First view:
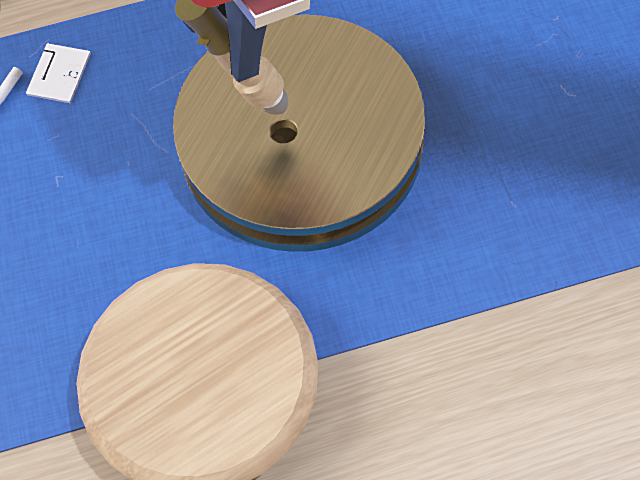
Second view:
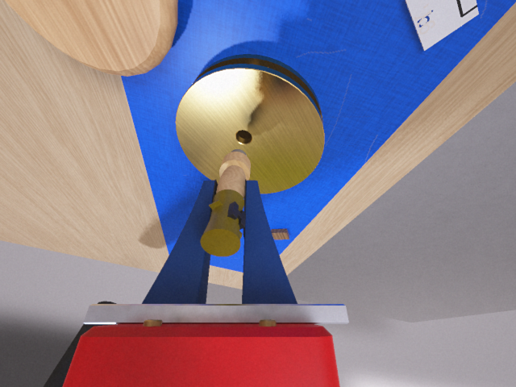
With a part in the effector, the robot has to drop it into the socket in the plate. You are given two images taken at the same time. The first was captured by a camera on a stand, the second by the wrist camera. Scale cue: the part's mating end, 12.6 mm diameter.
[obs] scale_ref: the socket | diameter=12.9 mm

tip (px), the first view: (280,107)
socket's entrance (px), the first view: (283,130)
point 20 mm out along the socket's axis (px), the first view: (280,107)
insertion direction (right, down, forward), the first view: [0.05, 0.44, 0.90]
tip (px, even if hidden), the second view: (238,154)
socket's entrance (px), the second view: (243,137)
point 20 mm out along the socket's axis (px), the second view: (238,154)
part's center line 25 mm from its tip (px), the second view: (235,170)
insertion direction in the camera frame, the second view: [0.13, -0.77, 0.62]
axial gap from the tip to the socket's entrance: 20.7 mm
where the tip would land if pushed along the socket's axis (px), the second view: (243,137)
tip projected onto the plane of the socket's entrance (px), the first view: (283,131)

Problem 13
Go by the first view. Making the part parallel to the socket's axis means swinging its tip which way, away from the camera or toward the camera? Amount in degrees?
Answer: 0.0°

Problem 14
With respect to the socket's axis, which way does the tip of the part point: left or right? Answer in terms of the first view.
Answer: right

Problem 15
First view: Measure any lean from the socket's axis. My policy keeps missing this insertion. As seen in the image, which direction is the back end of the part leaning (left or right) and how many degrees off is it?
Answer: Left, 19.2 degrees
